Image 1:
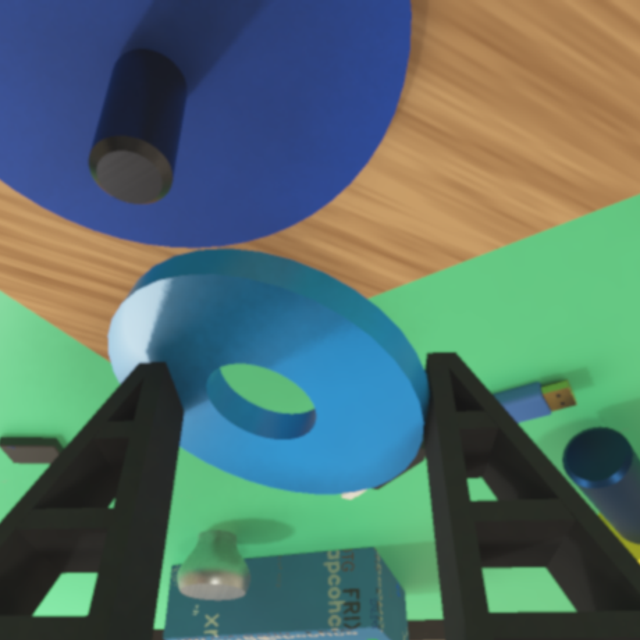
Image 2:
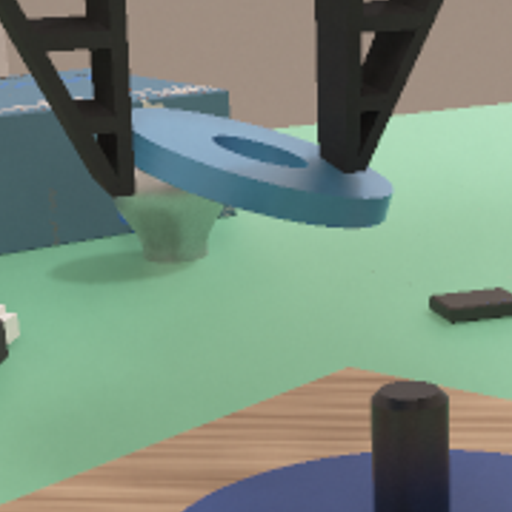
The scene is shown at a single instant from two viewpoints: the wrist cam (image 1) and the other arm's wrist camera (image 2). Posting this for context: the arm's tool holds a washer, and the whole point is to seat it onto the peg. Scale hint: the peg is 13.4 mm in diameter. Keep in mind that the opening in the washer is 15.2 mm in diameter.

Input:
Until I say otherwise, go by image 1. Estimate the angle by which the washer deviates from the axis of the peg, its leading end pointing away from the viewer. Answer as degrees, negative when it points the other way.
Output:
3

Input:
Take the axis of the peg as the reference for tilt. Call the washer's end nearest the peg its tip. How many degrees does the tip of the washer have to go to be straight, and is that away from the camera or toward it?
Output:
3°, toward the camera

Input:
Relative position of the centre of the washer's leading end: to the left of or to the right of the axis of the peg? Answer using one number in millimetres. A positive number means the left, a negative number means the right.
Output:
-24.0

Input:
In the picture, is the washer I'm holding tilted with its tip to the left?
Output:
No

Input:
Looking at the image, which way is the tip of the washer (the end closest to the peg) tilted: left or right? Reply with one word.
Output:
right
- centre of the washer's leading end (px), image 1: [272, 377]
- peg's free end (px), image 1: [129, 178]
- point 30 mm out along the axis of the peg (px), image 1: [97, 326]
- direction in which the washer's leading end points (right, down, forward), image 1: [0.28, -0.77, 0.57]
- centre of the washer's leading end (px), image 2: [253, 181]
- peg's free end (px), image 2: [409, 389]
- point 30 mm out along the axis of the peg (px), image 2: [405, 212]
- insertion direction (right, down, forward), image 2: [0.02, 0.92, 0.38]
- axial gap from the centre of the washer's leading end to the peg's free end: 36.7 mm
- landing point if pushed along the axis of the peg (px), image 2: [267, 405]
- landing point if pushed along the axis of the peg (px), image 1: [279, 191]

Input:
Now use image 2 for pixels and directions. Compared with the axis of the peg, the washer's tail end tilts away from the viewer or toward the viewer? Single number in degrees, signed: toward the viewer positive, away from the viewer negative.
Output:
1
